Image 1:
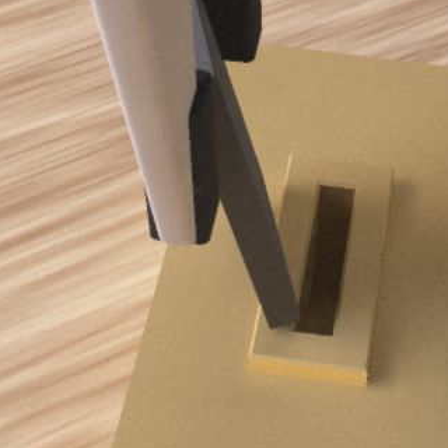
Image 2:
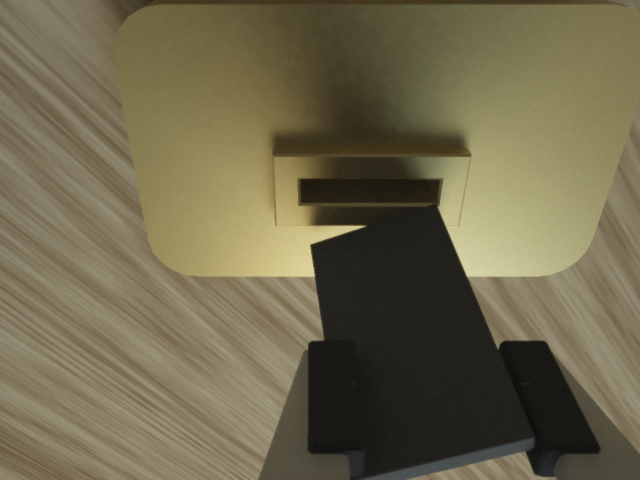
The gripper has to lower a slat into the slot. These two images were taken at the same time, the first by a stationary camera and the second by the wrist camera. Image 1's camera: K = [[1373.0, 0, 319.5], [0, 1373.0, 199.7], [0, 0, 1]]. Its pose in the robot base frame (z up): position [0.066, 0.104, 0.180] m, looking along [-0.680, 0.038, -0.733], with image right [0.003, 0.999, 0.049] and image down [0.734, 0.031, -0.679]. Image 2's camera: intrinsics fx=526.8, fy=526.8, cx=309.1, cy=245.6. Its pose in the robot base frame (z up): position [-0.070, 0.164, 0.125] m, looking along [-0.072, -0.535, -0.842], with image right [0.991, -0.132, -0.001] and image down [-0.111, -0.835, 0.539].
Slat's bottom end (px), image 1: (266, 249)
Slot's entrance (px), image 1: (326, 254)
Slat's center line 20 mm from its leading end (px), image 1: (235, 163)
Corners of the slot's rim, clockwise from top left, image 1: (320, 182), (355, 187), (332, 334), (293, 329)
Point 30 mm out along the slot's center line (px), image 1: (338, 105)
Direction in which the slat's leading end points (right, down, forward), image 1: [0.18, 0.61, 0.77]
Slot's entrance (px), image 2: (369, 192)
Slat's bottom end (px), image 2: (374, 230)
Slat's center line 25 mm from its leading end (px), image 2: (400, 325)
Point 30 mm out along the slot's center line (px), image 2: (387, 278)
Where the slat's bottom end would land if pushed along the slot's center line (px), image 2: (373, 228)
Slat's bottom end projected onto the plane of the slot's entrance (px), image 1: (266, 254)
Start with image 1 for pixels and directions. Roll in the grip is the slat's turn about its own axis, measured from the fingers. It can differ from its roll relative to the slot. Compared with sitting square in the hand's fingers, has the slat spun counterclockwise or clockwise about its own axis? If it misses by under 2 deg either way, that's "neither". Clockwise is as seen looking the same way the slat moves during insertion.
Counterclockwise
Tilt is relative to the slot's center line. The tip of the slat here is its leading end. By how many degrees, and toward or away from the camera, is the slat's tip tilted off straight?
5 degrees, away from the camera.
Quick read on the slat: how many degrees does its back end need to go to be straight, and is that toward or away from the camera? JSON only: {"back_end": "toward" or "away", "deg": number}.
{"back_end": "away", "deg": 5}
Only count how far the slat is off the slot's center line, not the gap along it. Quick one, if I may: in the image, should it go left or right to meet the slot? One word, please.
right
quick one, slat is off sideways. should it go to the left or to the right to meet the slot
to the right
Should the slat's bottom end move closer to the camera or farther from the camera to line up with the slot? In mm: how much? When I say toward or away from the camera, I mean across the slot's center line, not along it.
1 mm farther
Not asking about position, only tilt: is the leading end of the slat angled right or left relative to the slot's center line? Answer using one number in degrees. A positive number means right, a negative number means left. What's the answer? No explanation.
13
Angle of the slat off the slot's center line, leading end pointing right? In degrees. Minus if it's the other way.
13
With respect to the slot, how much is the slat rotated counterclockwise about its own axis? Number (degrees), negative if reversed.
20
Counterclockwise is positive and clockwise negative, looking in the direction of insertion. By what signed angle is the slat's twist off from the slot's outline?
+20°
